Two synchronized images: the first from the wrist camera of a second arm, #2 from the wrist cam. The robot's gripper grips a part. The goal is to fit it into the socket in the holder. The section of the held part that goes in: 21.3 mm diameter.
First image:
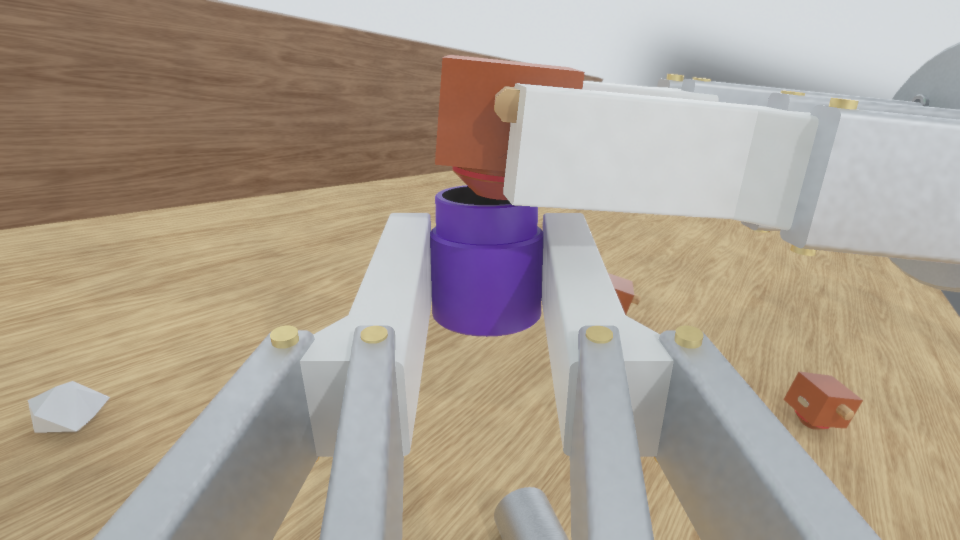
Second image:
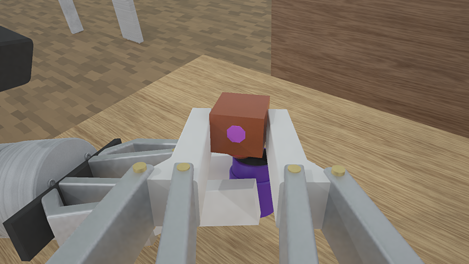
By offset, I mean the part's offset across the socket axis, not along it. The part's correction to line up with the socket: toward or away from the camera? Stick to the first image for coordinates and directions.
Away
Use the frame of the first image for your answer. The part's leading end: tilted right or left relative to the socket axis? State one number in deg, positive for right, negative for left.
-6
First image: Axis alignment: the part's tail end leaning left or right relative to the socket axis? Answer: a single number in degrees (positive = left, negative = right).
-6
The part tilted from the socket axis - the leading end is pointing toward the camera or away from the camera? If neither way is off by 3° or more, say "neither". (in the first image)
neither
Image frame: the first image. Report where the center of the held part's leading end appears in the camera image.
(497, 194)
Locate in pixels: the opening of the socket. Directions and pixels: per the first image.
(486, 194)
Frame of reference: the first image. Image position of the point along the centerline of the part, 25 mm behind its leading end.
(509, 79)
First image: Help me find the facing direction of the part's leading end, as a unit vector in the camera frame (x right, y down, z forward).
[-0.10, 0.94, 0.33]
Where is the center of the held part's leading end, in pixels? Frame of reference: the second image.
(240, 153)
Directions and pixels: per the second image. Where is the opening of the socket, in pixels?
(255, 155)
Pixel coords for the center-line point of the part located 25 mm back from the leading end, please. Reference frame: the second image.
(241, 110)
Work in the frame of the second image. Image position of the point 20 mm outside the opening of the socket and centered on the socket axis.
(257, 121)
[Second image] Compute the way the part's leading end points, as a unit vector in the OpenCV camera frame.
[-0.01, 0.88, 0.48]
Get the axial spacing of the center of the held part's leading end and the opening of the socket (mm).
1.9 mm
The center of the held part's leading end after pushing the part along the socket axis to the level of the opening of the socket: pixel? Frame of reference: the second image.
(240, 156)
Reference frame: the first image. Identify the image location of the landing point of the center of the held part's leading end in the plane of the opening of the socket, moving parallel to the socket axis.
(497, 202)
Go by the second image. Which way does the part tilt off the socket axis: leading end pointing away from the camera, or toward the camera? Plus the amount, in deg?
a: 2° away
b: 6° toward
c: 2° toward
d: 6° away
d
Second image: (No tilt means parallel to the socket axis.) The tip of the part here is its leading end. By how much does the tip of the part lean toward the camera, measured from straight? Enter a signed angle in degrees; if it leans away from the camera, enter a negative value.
-6°
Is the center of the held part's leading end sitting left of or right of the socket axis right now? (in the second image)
Left
